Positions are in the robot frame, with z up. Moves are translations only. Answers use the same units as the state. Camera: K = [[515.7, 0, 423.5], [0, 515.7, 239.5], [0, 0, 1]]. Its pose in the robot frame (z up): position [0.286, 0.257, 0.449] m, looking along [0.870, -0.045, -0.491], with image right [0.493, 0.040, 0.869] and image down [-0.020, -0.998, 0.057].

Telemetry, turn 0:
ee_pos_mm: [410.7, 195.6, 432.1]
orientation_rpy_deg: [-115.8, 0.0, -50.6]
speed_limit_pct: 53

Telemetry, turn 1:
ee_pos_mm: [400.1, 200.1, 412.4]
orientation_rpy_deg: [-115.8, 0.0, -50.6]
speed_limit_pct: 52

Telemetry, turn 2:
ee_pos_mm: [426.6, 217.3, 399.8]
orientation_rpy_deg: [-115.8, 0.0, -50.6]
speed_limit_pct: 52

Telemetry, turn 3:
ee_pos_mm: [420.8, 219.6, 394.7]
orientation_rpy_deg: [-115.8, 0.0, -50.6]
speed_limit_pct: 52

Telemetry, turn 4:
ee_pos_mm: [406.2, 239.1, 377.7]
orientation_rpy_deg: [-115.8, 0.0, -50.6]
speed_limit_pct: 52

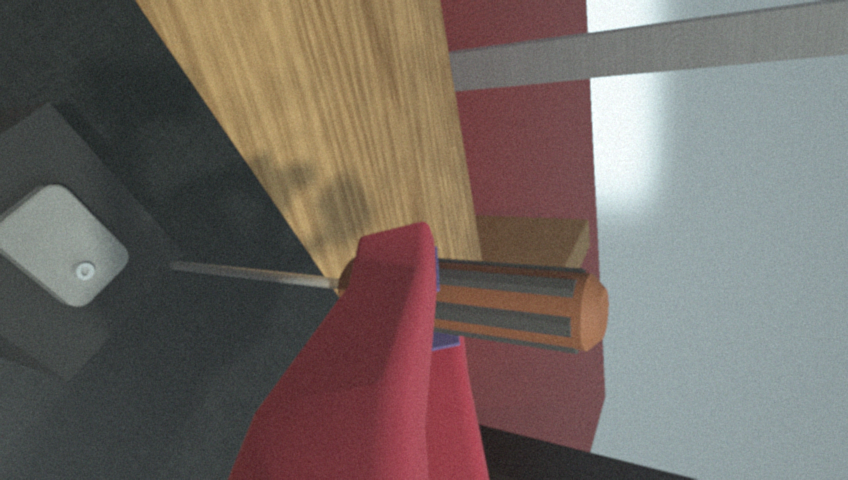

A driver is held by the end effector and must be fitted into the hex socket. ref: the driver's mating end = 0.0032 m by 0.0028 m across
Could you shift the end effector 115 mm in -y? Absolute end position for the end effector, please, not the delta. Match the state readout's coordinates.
[406.2, 124.1, 377.7]
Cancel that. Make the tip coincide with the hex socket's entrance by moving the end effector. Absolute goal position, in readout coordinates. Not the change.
[410.0, 230.6, 311.7]
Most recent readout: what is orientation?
[-115.8, 0.0, -50.6]
